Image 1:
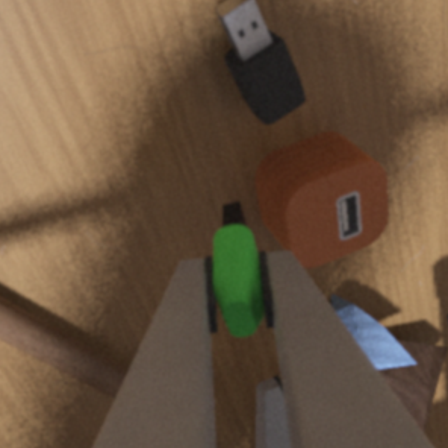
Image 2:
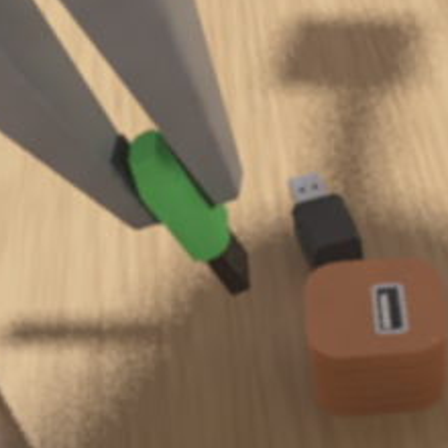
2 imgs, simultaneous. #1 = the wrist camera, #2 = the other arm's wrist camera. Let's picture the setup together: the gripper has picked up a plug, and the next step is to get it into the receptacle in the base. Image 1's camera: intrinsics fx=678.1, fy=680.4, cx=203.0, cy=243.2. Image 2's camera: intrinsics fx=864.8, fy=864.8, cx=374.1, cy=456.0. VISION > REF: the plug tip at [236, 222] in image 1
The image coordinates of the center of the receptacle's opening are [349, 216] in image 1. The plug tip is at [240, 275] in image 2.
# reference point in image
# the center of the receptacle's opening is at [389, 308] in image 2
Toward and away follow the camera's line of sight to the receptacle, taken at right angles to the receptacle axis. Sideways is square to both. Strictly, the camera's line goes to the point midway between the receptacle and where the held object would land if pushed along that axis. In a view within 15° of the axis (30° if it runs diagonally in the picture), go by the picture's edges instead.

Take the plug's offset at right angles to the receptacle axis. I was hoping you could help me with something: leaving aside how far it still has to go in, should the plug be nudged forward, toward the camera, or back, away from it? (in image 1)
back
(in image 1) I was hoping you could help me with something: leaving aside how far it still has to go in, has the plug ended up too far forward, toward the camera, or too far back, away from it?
forward
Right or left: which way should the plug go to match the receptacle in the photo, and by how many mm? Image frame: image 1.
Right, 22.1 mm
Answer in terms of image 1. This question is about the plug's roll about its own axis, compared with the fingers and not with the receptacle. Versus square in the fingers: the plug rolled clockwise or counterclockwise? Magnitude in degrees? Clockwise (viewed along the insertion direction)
counterclockwise, 9°
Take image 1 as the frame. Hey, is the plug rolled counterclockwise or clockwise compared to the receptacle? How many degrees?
counterclockwise, 3°
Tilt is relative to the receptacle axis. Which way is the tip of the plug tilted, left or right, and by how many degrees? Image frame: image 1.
Right, 18 degrees
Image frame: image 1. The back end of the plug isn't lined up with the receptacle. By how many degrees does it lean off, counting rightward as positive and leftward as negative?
-18°
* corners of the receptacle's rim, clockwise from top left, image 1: [339, 200], [355, 194], [358, 231], [343, 237]
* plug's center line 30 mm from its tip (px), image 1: [239, 303]
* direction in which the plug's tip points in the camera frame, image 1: [0.02, -0.59, 0.81]
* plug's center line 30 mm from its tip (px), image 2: [159, 167]
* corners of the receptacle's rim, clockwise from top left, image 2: [375, 288], [398, 286], [403, 329], [380, 330]
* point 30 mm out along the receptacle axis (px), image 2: [385, 191]
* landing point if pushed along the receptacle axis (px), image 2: [241, 278]
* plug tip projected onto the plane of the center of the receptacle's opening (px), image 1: [234, 220]
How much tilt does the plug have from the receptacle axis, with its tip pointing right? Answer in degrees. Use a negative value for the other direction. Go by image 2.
21
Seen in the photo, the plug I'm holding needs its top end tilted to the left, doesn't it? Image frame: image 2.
No
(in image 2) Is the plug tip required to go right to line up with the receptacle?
yes
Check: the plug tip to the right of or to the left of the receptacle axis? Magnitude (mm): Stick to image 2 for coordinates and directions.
left, 30.3 mm
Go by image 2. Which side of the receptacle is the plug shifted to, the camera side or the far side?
The far side, 13.9 mm.
